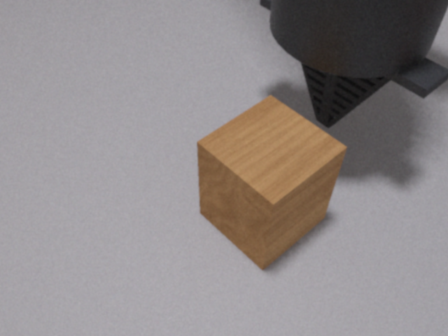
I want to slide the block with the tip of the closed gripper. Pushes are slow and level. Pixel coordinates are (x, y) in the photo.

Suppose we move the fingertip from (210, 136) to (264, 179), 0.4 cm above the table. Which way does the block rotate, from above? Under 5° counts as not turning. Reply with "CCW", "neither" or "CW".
CW
